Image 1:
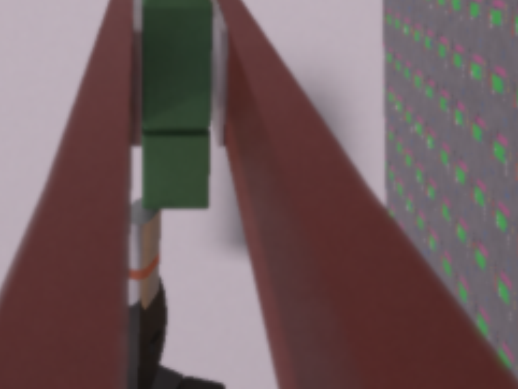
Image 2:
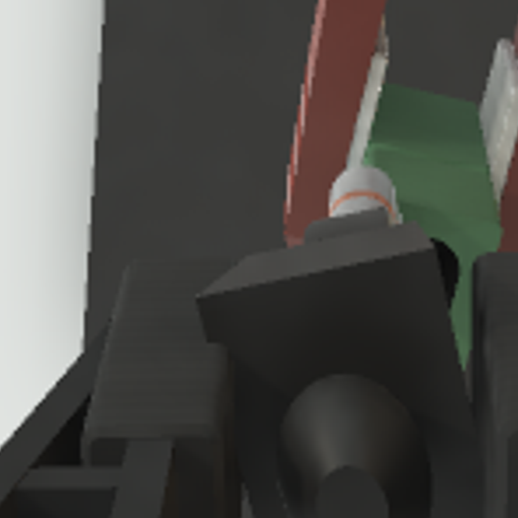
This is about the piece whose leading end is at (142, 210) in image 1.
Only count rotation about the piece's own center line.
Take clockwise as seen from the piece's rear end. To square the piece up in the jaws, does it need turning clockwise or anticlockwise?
Clockwise
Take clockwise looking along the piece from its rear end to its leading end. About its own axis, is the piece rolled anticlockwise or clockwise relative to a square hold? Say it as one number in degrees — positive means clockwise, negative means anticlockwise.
-12
